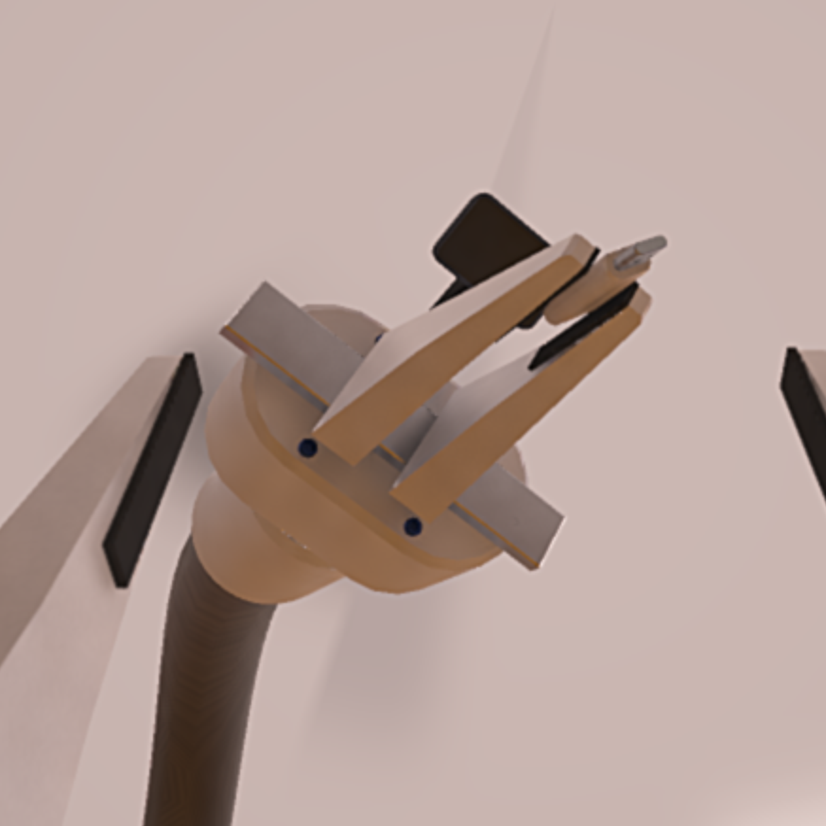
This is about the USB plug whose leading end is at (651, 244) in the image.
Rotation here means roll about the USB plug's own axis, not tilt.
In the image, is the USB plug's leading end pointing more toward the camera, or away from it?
toward
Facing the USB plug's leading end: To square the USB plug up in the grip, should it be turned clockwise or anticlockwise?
anticlockwise
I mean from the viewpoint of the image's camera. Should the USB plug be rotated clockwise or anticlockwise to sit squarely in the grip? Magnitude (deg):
30° anticlockwise
